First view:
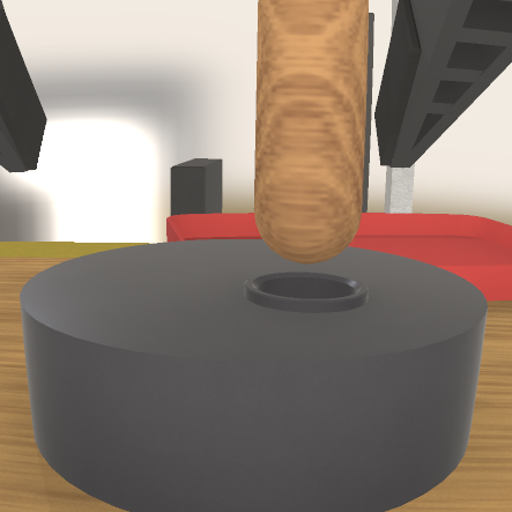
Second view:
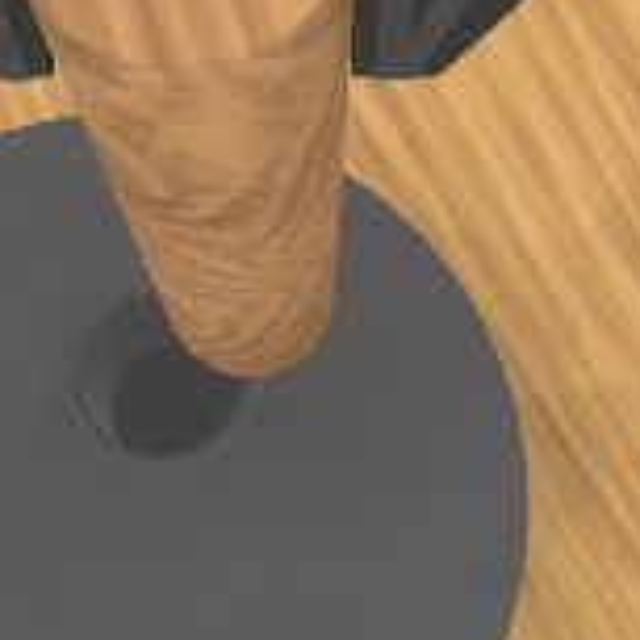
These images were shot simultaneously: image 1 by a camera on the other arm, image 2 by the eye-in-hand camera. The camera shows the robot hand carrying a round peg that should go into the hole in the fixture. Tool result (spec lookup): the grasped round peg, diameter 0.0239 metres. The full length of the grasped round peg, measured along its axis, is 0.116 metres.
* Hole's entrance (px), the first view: [306, 284]
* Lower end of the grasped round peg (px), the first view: [305, 261]
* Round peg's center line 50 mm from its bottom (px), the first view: [312, 38]
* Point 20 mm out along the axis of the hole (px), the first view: [309, 206]
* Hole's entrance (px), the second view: [160, 372]
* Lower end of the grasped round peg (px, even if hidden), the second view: [253, 312]
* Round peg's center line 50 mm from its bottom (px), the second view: [235, 208]
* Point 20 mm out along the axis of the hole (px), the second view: [145, 344]
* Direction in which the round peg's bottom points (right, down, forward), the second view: [0.01, 0.15, 0.99]
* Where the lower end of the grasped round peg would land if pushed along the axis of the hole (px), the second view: [255, 326]
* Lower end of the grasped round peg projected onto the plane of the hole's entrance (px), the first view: [304, 301]
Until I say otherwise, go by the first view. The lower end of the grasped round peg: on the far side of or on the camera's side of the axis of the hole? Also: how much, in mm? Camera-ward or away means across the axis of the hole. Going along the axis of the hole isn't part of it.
Camera's side, 16.6 mm
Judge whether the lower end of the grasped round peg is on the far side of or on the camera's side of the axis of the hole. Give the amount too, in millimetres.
Camera's side, 16.6 mm
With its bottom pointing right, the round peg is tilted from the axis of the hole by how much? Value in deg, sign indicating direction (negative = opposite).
0
